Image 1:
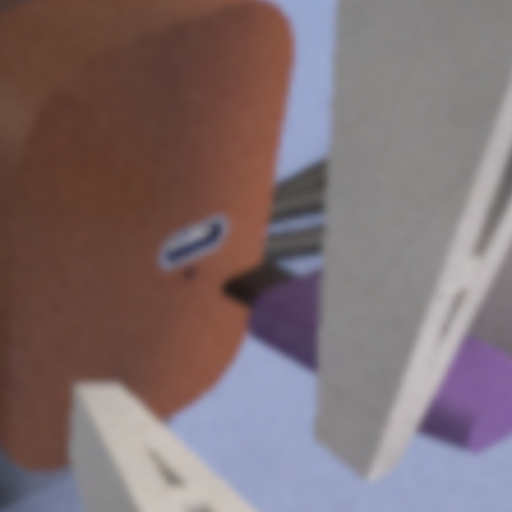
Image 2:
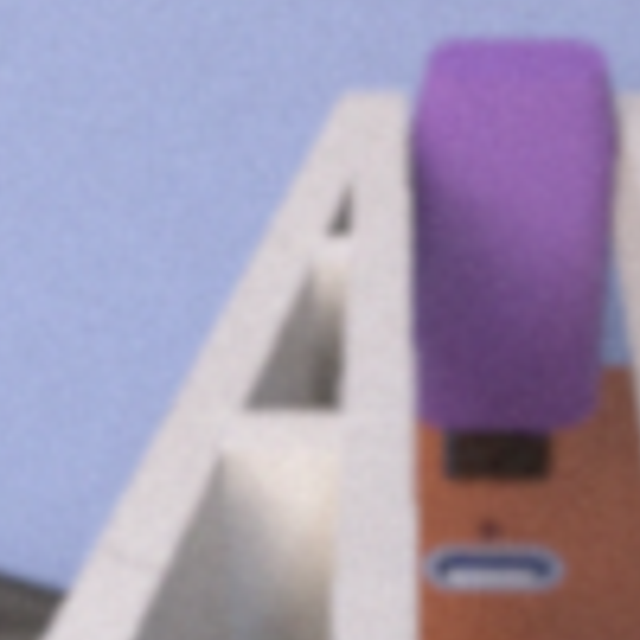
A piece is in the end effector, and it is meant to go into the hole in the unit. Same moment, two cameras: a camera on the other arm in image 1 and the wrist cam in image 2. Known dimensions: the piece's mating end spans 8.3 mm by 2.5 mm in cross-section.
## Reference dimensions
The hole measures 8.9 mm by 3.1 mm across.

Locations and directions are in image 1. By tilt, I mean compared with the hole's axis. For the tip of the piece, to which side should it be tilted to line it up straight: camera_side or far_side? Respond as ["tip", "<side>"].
["tip", "camera_side"]
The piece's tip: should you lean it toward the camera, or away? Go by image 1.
toward
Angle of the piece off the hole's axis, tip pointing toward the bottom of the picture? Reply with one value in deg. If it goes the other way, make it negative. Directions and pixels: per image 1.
4
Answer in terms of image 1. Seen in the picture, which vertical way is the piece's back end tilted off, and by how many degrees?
Up, 4°
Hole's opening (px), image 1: (193, 242)
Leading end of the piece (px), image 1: (246, 277)
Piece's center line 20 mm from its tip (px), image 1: (378, 348)
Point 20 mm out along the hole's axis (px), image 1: (315, 323)
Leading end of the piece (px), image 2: (496, 474)
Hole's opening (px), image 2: (492, 568)
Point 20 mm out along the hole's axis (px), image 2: (500, 353)
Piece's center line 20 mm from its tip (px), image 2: (507, 263)
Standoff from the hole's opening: 9.1 mm
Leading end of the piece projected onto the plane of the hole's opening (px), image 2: (492, 568)
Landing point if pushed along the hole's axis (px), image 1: (193, 242)
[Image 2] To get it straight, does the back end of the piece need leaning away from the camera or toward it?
Away from the camera
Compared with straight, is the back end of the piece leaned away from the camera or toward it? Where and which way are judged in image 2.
Toward the camera
